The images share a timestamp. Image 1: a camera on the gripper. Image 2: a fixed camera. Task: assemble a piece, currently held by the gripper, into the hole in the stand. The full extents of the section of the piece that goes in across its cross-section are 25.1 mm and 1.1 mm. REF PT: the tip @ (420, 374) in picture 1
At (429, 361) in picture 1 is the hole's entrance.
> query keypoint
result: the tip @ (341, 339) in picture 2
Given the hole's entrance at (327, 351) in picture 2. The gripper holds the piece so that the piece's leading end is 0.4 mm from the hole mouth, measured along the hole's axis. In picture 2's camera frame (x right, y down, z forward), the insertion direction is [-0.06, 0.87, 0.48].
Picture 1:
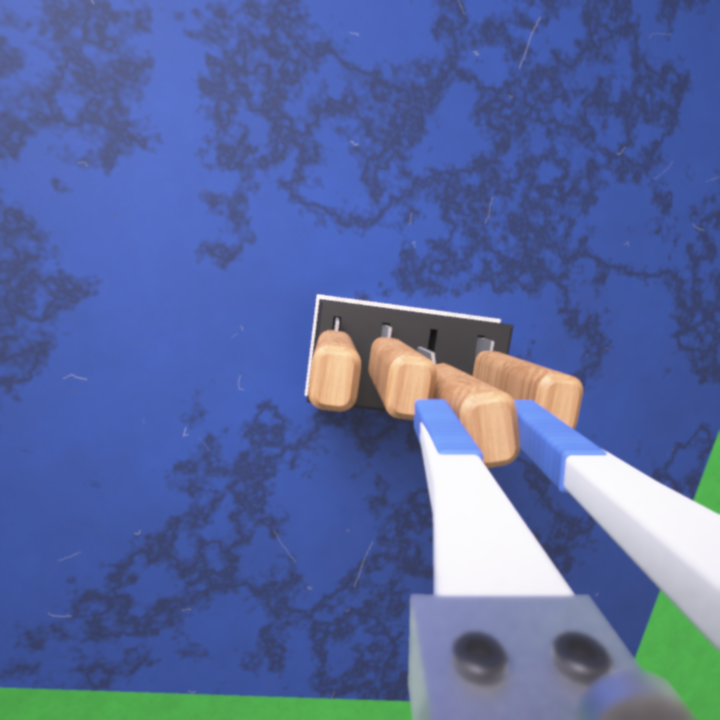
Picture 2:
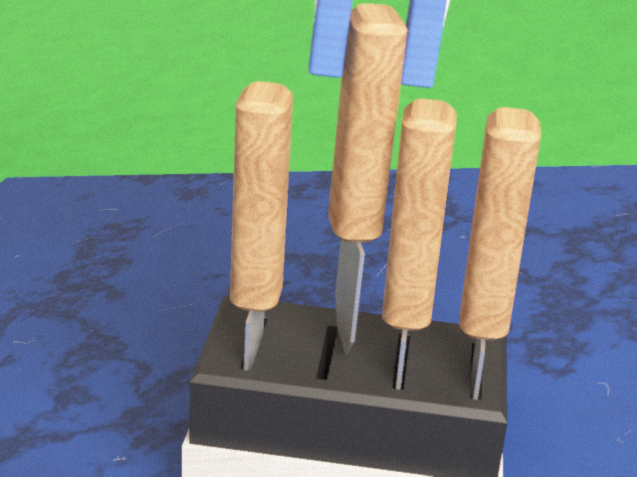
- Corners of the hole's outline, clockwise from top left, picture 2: (328, 324), (338, 326), (326, 379), (315, 378)
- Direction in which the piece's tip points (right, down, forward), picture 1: [-0.04, -0.10, 0.99]
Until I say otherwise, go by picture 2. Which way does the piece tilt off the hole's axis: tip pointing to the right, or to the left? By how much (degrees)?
Left, 1°
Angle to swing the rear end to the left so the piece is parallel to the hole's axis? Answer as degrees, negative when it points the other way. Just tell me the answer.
1
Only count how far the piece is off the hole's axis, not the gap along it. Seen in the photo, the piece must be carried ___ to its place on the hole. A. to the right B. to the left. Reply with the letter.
B
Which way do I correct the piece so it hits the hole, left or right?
left
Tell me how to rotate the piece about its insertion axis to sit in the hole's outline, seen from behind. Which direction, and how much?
Clockwise, 16 degrees
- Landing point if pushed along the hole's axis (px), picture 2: (341, 340)
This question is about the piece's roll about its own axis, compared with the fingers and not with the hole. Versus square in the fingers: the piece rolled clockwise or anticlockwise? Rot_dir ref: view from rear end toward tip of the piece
Anticlockwise
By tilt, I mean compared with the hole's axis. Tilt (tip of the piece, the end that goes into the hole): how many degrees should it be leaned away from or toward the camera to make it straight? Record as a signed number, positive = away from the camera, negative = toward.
-2°
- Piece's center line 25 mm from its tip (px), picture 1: (431, 383)
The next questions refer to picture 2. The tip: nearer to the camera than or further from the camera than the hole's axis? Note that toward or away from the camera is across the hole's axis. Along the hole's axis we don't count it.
Further
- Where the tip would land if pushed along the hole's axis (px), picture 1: (419, 374)
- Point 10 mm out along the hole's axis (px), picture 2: (329, 321)
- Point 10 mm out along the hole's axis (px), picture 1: (434, 364)
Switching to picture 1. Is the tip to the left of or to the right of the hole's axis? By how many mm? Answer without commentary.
Left, 4.1 mm
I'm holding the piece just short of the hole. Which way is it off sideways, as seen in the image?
Left.
